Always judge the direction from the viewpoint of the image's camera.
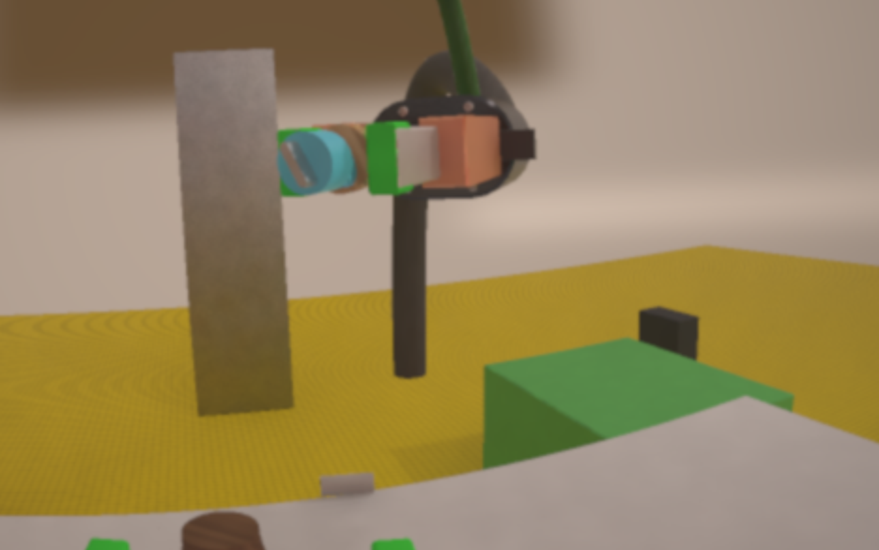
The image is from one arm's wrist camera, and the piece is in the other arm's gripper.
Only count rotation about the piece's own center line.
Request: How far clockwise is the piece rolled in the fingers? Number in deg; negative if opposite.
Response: -28
